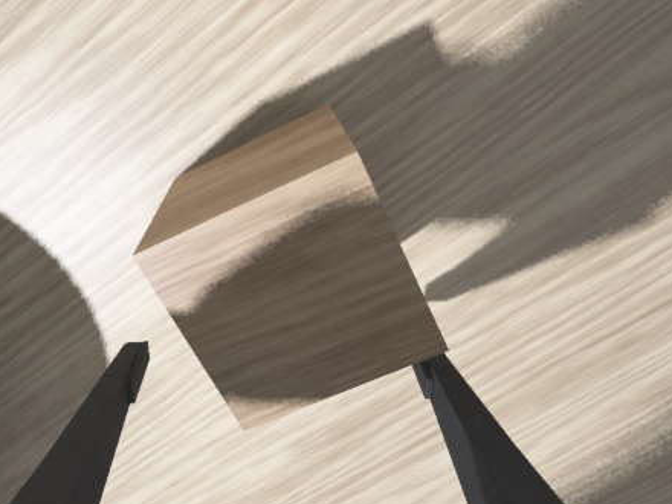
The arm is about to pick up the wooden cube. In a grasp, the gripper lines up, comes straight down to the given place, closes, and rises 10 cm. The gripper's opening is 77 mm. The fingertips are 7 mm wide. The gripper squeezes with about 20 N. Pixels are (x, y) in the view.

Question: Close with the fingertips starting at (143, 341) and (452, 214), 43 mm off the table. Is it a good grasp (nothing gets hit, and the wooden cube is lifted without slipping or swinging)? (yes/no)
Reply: yes
